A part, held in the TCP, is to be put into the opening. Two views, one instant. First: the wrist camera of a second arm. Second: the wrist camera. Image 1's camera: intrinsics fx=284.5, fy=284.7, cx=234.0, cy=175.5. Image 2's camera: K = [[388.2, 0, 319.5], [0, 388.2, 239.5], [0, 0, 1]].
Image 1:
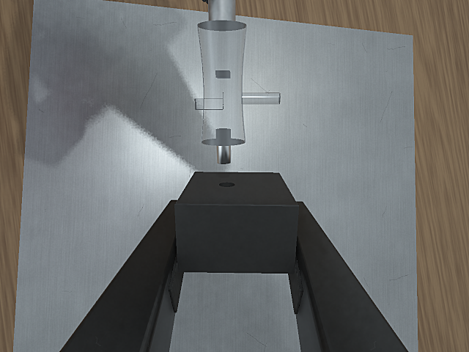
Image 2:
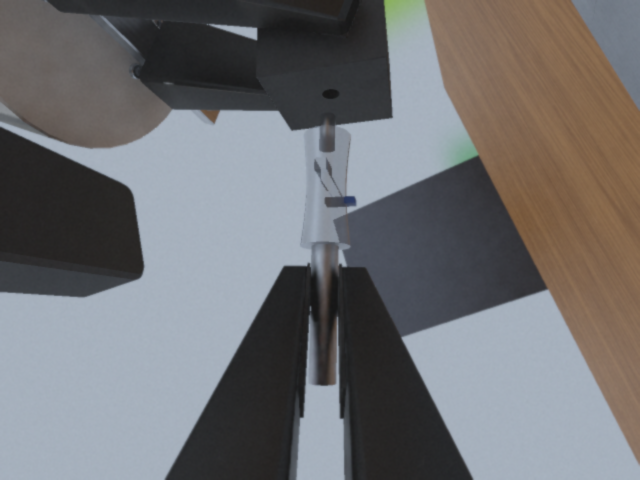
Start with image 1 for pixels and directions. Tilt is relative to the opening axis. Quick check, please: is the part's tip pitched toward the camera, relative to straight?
No
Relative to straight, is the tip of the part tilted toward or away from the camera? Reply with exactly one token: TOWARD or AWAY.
AWAY
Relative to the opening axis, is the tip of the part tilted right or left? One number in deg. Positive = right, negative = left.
1
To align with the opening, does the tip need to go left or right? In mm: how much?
0.8 mm right
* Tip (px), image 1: [223, 162]
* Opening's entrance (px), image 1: [226, 184]
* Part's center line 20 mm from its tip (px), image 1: [222, 77]
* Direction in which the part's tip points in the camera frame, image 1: [0.00, 0.96, 0.29]
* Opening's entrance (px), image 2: [330, 94]
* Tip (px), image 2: [327, 116]
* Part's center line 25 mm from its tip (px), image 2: [325, 221]
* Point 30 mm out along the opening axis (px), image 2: [333, 218]
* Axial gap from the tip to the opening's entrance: 5.9 mm
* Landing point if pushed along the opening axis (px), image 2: [327, 92]
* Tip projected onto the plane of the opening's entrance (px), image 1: [223, 185]
